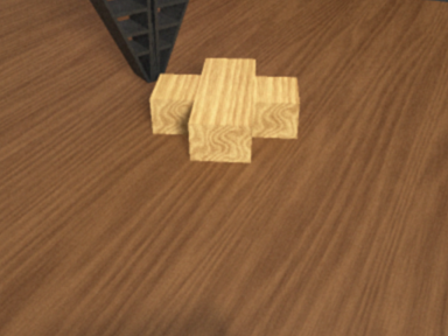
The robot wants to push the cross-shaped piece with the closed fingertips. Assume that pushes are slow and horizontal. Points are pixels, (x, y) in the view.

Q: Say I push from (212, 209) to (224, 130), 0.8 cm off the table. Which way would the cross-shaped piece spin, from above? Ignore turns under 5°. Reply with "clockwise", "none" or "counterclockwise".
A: none
